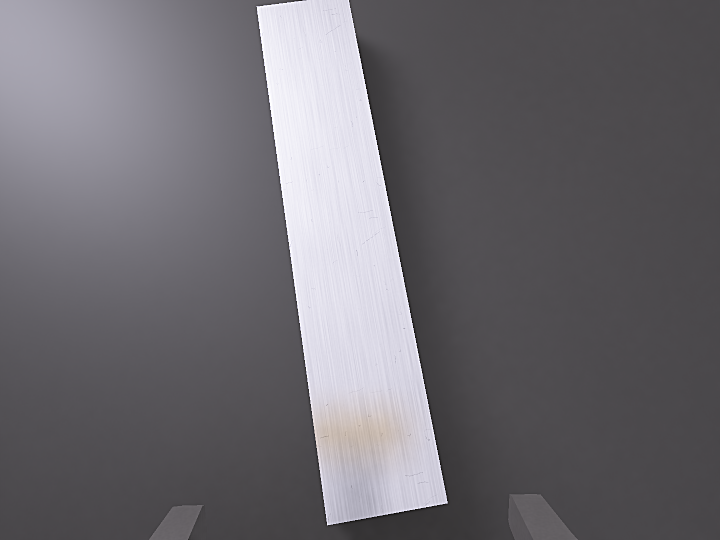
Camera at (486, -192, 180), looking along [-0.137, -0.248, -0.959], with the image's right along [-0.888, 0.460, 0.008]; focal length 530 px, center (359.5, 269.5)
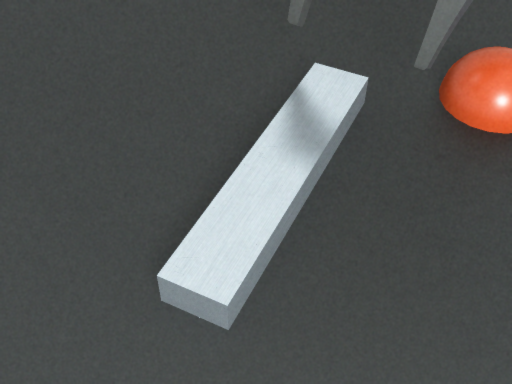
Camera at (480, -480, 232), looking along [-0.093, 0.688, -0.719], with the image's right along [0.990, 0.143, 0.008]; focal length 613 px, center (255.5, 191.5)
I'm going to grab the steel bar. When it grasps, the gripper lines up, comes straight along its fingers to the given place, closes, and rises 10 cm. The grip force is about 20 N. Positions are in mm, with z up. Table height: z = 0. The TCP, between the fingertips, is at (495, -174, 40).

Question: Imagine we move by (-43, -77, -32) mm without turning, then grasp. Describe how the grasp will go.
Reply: It's held firmly, and lifts cleanly.
